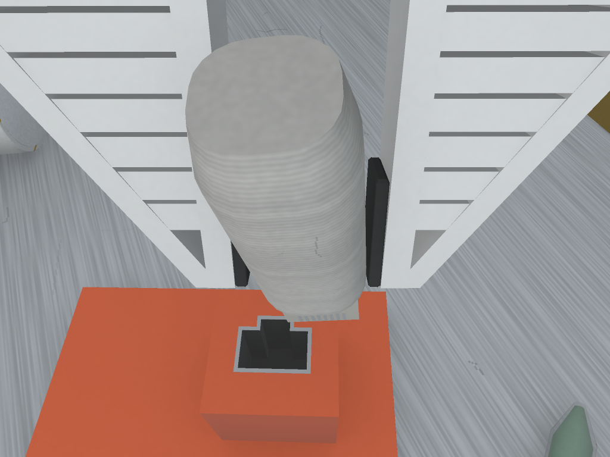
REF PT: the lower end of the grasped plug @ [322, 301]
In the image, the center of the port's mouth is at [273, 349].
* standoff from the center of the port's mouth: 9.9 mm
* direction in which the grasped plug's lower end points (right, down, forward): [0.12, 0.45, 0.89]
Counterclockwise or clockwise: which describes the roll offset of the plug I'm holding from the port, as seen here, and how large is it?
Counterclockwise, 2°.
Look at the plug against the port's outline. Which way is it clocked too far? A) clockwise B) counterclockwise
B
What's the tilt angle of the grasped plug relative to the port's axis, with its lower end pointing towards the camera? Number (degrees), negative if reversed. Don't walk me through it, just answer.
-8
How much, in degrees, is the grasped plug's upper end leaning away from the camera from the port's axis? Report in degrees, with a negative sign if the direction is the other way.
-8
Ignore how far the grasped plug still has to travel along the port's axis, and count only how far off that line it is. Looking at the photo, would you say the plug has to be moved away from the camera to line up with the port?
No
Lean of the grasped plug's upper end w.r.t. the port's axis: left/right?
left
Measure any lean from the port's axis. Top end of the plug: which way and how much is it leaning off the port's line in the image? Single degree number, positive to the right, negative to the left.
-6°
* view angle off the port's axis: 21 deg
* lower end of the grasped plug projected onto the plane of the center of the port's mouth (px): [322, 325]
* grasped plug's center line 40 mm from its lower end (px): [284, 166]
